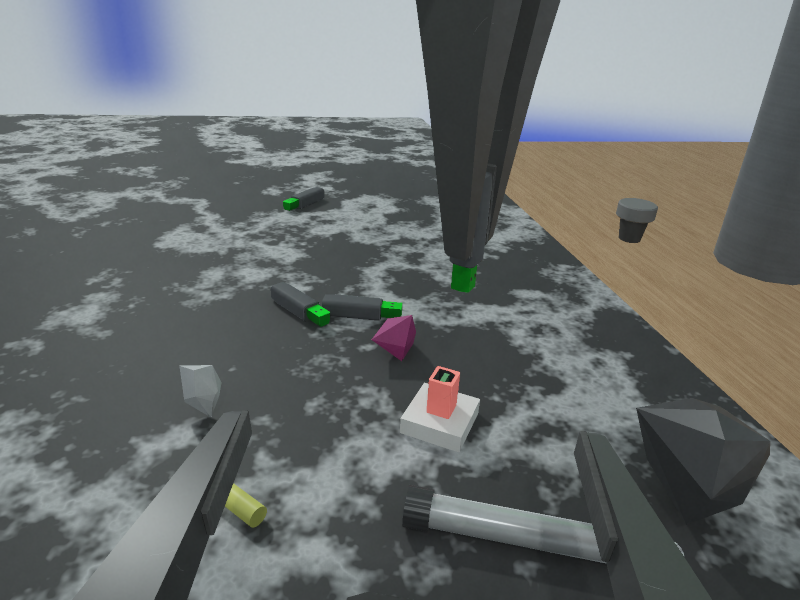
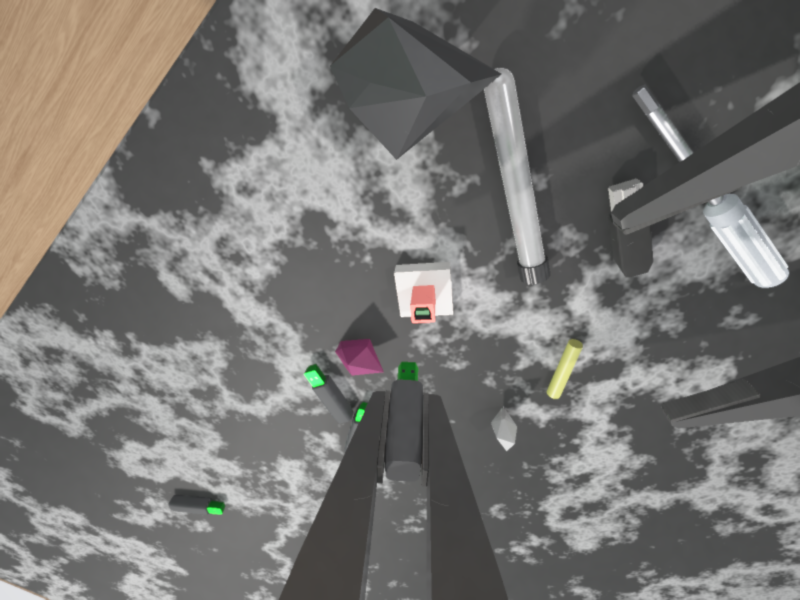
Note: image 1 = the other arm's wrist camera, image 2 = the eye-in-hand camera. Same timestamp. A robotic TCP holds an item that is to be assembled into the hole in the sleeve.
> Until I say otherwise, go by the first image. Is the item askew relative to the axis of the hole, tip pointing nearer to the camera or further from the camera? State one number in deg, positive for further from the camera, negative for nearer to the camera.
3

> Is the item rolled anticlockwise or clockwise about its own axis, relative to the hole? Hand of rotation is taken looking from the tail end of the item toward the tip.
clockwise

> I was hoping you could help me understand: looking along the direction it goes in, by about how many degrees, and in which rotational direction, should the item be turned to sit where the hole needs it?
9° counterclockwise

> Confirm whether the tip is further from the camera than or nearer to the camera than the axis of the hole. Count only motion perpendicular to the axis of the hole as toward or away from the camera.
further

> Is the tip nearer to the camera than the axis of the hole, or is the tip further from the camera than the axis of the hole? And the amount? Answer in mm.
further, 2 mm

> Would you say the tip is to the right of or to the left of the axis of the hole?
right
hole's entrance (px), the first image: (444, 376)
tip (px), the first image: (463, 287)
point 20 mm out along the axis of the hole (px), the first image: (448, 336)
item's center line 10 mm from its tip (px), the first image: (465, 265)
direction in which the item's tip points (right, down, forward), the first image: [-0.03, 0.86, 0.51]
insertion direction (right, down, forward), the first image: [-0.05, 0.88, 0.47]
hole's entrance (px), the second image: (422, 313)
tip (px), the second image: (408, 368)
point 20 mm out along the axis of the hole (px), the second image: (420, 339)
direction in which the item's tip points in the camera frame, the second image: [0.05, -0.54, 0.84]
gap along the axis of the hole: 42 mm
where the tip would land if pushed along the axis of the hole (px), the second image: (415, 308)
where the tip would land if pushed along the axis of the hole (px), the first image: (454, 374)
